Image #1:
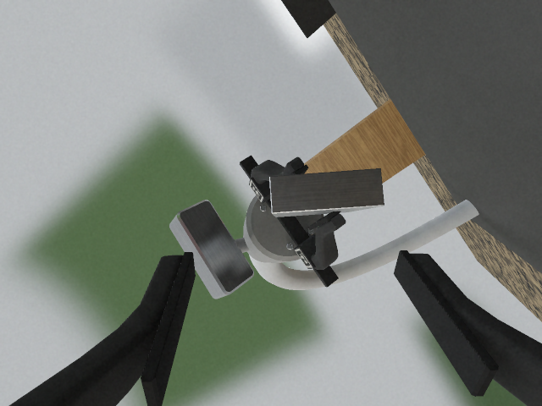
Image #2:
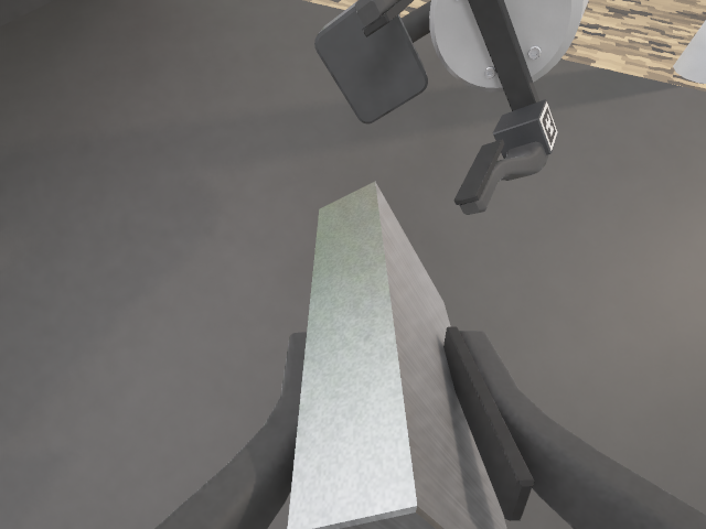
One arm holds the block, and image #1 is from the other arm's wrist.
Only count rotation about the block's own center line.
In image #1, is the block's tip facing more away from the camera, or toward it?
toward
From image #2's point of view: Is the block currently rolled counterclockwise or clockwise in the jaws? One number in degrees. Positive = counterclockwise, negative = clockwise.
31
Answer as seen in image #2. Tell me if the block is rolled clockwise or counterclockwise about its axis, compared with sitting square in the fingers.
counterclockwise
